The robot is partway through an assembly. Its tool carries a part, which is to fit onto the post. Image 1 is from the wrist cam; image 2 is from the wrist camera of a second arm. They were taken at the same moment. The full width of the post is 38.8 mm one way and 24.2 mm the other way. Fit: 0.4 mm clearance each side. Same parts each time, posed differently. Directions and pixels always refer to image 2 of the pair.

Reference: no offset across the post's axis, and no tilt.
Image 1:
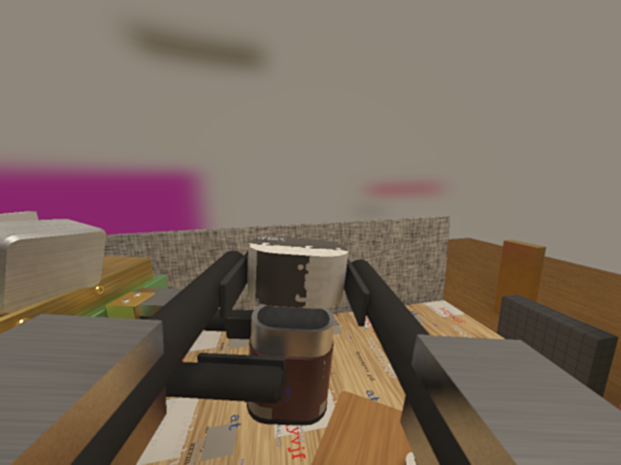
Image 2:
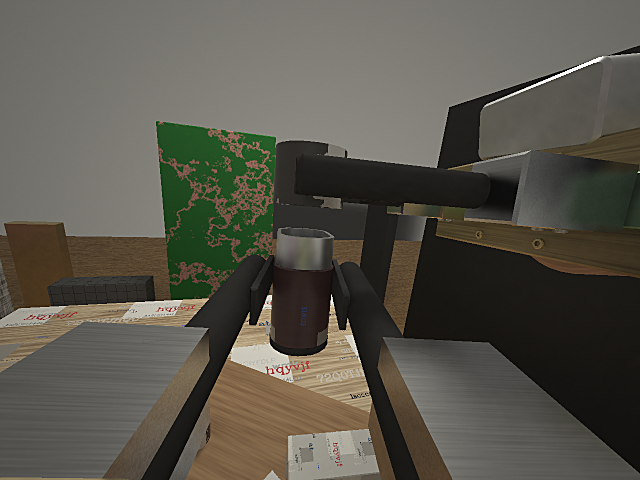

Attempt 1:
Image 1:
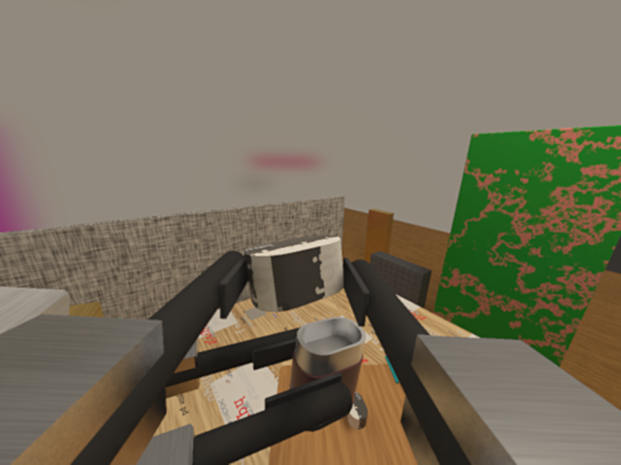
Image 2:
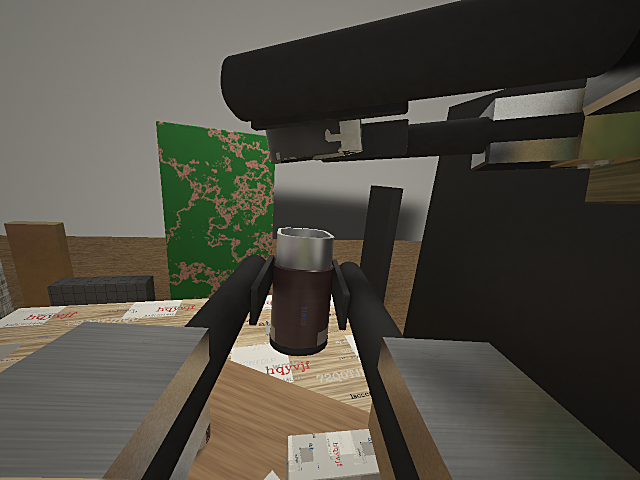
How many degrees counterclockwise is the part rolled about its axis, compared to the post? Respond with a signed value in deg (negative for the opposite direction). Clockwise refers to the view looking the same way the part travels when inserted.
2.9
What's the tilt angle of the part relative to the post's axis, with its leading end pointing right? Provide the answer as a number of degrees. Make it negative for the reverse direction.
11.5
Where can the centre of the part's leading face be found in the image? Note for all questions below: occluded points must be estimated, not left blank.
[312, 158]
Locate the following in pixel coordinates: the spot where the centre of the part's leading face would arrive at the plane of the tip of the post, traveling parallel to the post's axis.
[306, 239]
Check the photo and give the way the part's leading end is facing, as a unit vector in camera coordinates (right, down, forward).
[0.12, 0.94, 0.31]
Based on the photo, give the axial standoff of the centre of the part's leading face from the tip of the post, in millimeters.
28.6 mm

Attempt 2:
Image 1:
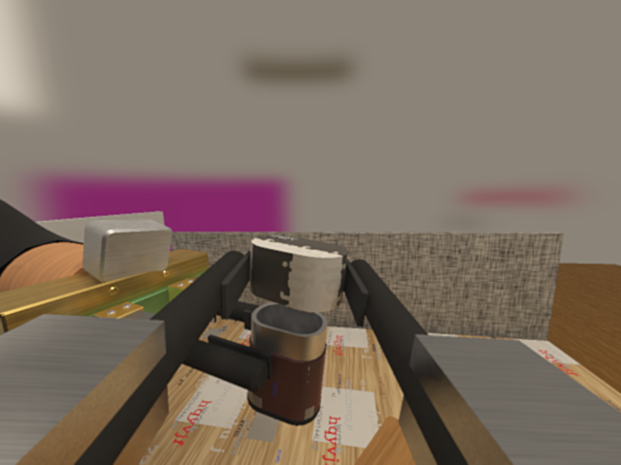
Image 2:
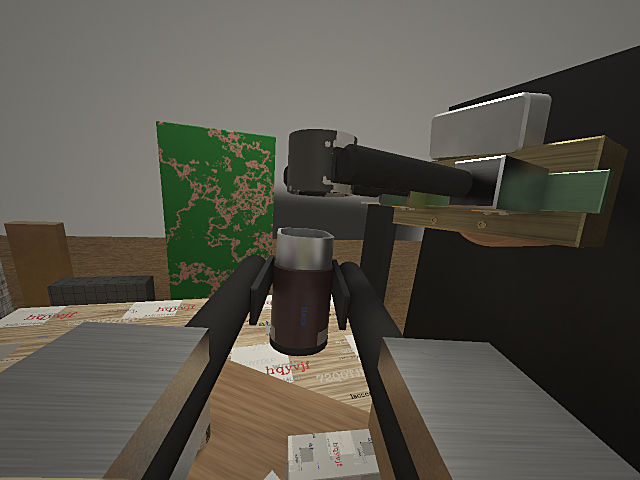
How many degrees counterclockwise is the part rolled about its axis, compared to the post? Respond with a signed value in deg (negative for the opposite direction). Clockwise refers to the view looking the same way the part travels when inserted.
-6.1
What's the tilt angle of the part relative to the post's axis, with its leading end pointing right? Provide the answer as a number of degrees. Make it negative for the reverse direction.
1.3
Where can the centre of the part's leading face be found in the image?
[319, 194]
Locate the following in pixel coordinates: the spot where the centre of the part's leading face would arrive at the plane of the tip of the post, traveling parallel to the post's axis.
[316, 232]
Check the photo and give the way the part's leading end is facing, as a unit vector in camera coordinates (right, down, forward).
[-0.06, 0.99, 0.15]
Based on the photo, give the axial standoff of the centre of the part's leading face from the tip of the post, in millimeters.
17.7 mm

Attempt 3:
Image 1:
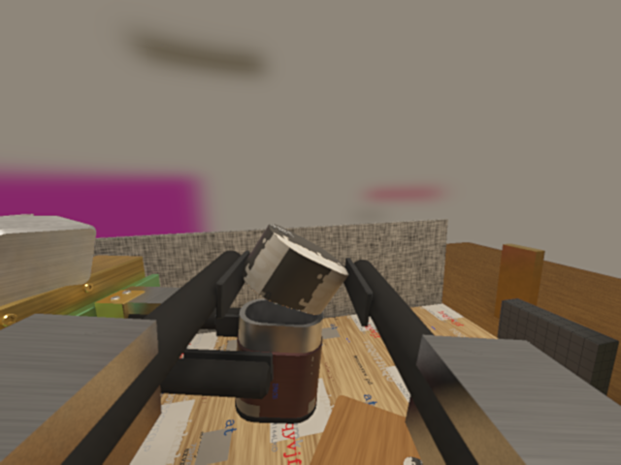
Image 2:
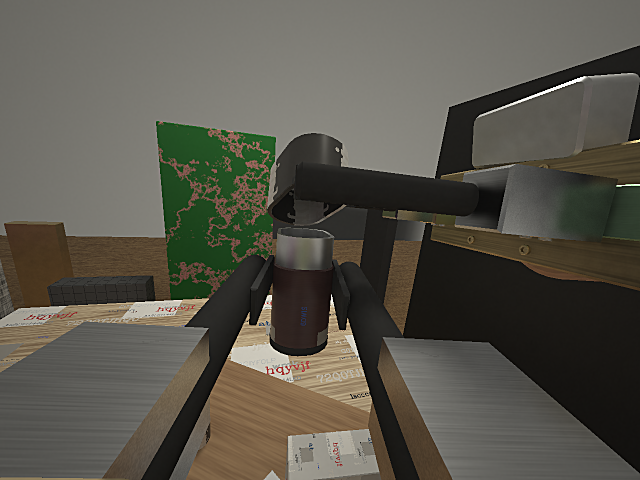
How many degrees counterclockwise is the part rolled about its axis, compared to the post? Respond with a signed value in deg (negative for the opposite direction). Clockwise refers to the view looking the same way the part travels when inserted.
24.3
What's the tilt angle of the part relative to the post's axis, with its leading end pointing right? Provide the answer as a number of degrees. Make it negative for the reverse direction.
1.9
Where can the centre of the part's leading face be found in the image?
[306, 207]
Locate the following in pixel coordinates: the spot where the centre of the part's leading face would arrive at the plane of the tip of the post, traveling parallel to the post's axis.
[304, 232]
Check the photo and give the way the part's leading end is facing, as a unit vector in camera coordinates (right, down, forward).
[-0.01, 0.94, -0.34]
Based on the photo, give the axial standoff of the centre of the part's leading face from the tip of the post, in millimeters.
11.3 mm

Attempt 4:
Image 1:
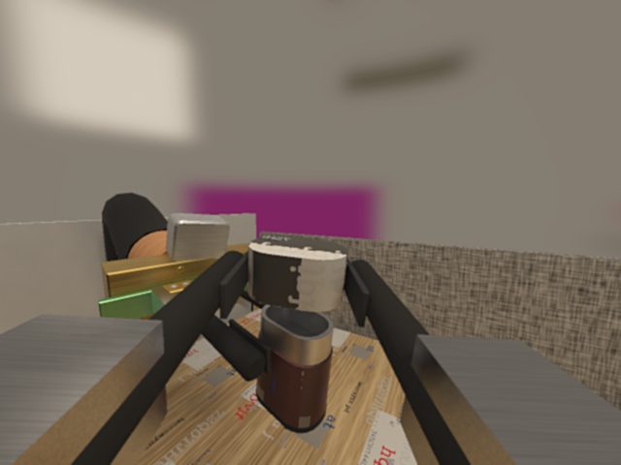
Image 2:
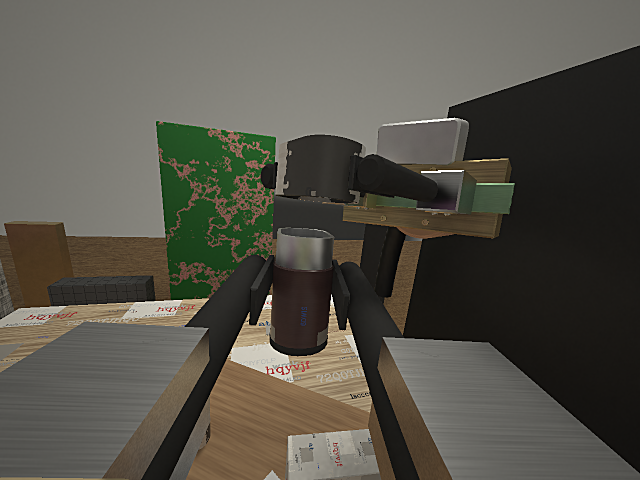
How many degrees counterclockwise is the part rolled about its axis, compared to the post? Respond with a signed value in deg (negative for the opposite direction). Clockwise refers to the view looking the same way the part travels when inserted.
29.5
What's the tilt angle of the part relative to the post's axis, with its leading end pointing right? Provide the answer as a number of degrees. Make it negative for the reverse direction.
-2.1
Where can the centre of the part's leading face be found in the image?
[314, 199]
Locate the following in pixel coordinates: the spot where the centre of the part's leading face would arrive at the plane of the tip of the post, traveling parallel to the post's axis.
[312, 232]
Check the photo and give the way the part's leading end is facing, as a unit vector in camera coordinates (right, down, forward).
[-0.11, 0.99, 0.13]
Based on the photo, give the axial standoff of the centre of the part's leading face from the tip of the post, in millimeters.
15.2 mm

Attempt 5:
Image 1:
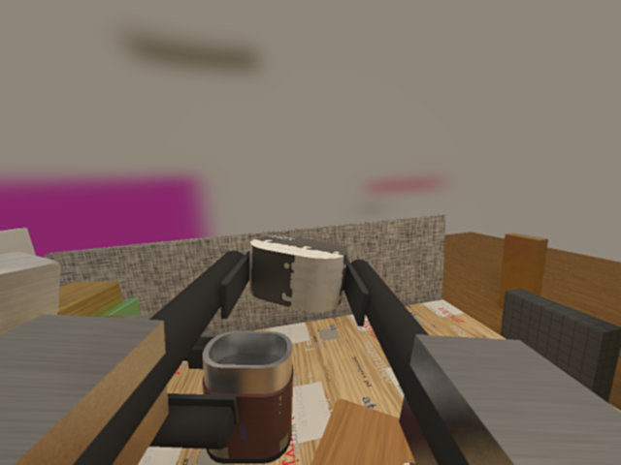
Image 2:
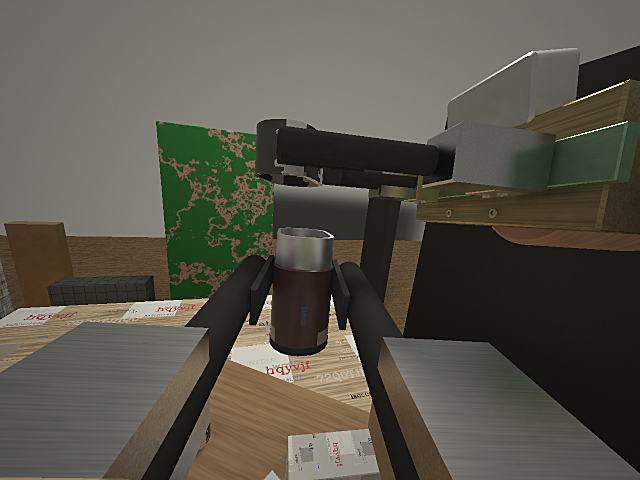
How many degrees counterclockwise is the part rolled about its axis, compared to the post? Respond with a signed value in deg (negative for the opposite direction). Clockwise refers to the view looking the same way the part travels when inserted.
-21.7
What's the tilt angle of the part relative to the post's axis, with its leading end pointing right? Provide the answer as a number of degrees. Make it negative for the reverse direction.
0.0
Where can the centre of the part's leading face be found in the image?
[290, 181]
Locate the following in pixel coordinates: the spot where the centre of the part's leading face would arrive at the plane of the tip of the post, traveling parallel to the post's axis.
[288, 227]
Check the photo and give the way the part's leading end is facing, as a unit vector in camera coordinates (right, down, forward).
[-0.07, 0.99, 0.11]
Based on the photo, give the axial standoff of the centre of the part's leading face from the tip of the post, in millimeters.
24.0 mm
